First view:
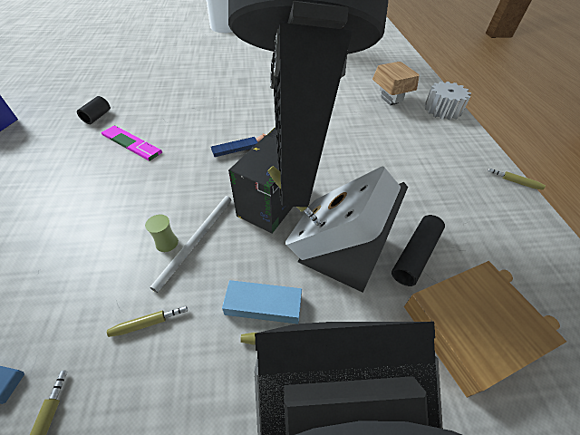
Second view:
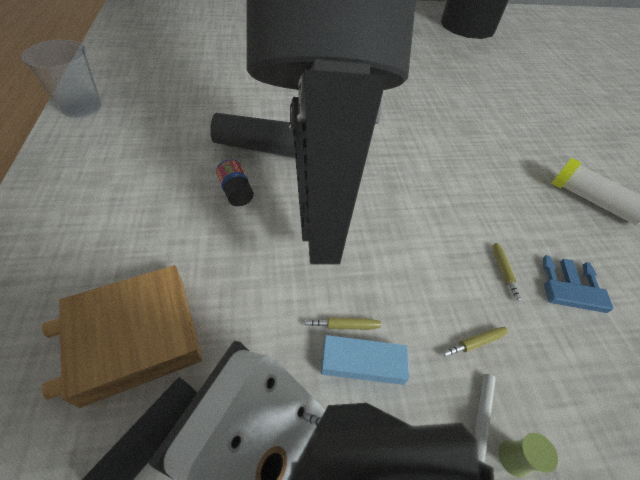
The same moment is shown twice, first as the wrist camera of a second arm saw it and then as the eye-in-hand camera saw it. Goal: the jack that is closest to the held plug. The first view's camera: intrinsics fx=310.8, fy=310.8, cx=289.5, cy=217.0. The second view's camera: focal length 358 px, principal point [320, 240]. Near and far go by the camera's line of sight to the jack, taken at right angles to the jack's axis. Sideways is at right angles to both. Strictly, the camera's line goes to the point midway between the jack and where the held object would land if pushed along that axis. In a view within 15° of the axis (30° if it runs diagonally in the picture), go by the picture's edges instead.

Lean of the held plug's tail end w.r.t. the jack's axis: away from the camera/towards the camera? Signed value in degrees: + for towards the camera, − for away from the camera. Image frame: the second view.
2
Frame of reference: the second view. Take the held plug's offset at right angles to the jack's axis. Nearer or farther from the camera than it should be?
farther
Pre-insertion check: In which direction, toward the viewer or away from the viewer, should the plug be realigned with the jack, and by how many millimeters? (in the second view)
Toward the viewer, 3 mm
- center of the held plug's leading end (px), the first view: [319, 224]
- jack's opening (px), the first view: [323, 224]
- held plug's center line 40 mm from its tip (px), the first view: [276, 175]
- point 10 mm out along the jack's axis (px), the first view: [312, 212]
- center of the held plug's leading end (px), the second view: [305, 416]
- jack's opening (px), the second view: [300, 411]
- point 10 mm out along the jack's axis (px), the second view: [318, 418]
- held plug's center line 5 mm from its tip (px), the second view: [313, 419]
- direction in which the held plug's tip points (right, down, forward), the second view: [-0.71, 0.06, 0.70]
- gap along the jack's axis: 1 mm
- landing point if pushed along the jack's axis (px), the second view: [304, 415]
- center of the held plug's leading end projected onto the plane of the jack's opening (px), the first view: [320, 225]
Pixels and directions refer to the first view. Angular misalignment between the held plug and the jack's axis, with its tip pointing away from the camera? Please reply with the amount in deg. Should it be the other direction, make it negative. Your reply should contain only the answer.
0
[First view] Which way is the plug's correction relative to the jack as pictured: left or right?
Right
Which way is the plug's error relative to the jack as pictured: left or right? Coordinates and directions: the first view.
Left
